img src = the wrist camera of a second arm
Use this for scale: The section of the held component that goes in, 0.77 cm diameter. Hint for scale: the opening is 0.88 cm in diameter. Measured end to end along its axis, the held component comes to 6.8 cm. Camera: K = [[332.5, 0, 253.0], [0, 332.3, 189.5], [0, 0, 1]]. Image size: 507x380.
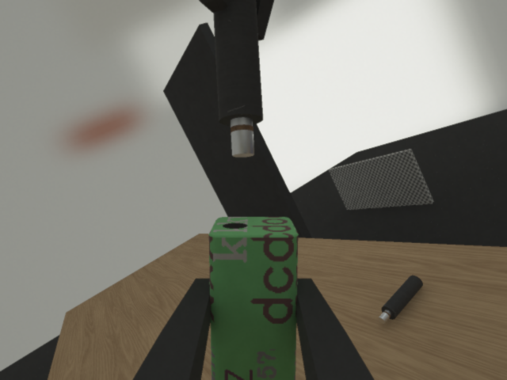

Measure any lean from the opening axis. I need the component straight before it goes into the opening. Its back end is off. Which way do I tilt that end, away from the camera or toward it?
Toward the camera.
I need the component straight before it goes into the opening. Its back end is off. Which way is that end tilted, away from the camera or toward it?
Away from the camera.
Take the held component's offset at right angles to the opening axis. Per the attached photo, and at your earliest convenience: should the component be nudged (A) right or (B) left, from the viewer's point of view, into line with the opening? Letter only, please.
B
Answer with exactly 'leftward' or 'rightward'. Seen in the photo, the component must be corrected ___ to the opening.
leftward
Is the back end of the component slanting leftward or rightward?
It slants leftward.
